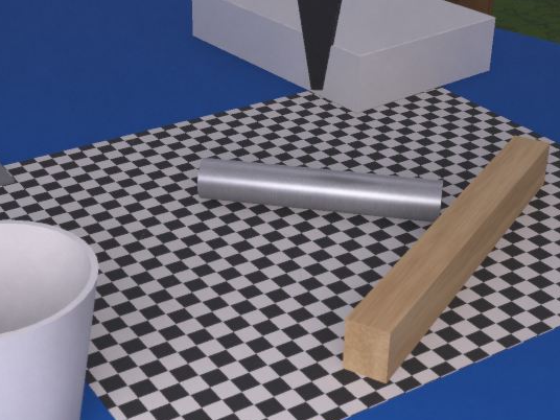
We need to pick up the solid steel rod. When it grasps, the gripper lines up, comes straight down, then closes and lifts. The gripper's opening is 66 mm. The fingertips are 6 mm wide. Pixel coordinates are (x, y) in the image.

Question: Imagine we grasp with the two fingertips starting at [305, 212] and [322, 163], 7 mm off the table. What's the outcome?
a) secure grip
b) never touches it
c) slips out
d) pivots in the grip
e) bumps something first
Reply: a
